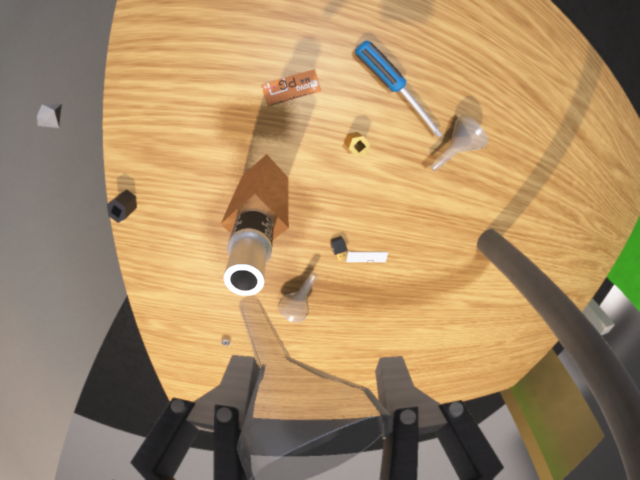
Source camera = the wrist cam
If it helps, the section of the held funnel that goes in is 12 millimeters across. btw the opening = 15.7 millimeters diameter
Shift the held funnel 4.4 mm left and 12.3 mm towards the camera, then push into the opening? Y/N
No. That move goes the wrong way. Tilt the held funnel's back end 19° left and 9° away from the camera, pivoting on its tip. Shift the held funnel 4.4 mm left and 12.3 mm away from the camera. Then push it straight in.
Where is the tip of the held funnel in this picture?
(249, 304)
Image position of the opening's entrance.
(243, 280)
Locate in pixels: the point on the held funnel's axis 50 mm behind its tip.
(293, 401)
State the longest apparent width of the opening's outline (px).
29 px
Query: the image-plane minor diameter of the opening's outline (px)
22 px
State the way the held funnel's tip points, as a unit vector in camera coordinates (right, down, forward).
[-0.45, -0.44, 0.78]
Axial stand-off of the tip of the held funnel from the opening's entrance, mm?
28.8 mm
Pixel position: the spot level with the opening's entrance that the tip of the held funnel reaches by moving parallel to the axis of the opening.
(254, 264)
